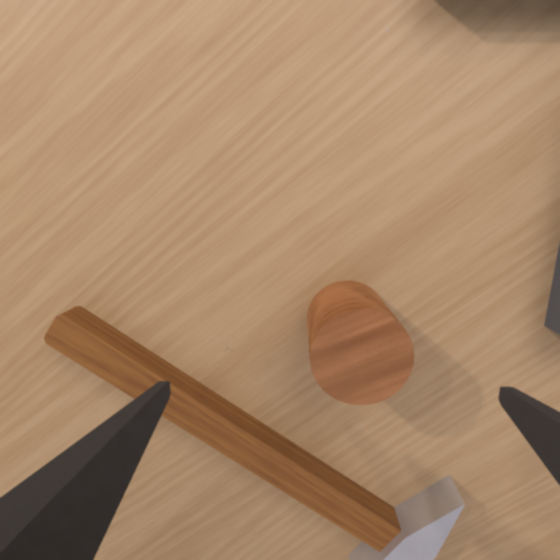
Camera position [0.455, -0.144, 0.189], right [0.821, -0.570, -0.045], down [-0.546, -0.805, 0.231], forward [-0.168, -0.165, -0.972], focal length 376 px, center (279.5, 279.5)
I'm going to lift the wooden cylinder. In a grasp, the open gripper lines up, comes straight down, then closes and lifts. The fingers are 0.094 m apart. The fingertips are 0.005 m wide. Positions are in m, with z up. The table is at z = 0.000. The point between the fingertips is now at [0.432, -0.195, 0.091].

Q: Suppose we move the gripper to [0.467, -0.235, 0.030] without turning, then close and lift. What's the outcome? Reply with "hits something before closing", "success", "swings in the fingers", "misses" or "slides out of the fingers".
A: hits something before closing

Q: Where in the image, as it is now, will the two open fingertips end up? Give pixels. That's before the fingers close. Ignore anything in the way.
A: [327, 346] and [541, 348]

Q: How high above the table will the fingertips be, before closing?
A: 0.030 m

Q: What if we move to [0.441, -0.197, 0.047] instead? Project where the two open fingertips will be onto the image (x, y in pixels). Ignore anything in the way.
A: [226, 324] and [463, 326]

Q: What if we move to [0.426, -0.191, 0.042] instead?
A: [190, 327] and [418, 329]

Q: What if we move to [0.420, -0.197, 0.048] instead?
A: [184, 352] and [417, 355]

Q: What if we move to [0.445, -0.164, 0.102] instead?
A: [117, 287] and [511, 289]
